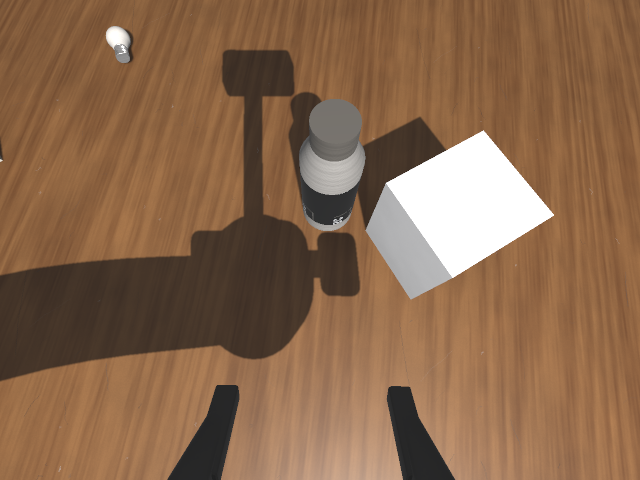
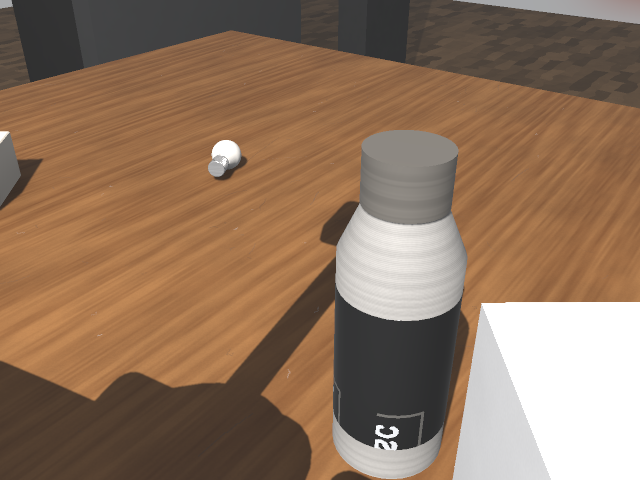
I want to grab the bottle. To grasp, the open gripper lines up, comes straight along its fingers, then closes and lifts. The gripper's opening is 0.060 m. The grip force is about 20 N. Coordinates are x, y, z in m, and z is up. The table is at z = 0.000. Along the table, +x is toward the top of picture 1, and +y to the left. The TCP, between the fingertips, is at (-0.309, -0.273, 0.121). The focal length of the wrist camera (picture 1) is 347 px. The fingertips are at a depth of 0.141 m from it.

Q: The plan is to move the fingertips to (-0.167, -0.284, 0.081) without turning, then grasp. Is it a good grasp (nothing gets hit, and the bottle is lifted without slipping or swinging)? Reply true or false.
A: true

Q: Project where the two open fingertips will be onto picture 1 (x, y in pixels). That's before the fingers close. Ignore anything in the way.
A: (284, 143) and (378, 145)

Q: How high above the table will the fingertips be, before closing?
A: 0.081 m

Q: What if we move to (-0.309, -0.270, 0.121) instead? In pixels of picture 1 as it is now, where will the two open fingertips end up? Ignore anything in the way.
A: (232, 391) and (380, 392)
